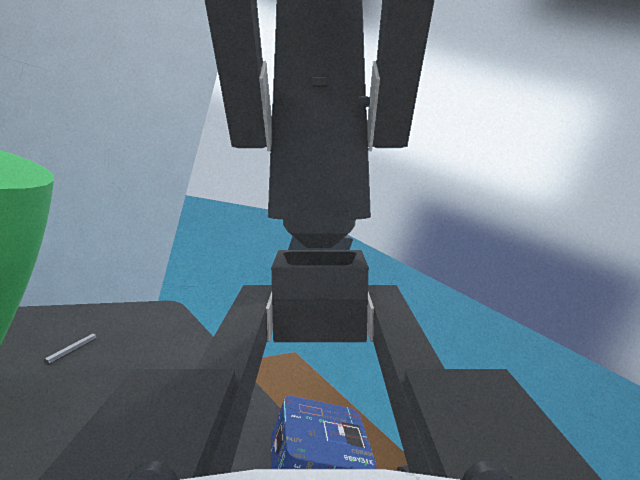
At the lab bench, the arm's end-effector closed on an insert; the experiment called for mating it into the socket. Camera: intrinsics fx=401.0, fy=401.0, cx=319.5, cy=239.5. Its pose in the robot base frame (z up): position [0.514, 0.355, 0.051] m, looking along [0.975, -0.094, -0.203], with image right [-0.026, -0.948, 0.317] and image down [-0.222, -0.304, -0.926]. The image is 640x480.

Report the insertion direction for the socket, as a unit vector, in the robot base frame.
[0.00, -0.32, -0.95]

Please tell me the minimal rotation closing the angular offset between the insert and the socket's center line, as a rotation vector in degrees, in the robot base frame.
[0, 0, 0]

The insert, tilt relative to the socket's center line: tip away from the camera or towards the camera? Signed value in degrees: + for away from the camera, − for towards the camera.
0.0
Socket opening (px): x=320, y=258
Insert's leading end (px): x=319, y=245
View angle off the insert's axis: 76.4°
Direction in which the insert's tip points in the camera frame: [0.00, 0.97, 0.22]
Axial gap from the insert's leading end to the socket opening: 5 mm
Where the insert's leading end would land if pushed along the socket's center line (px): x=319, y=258
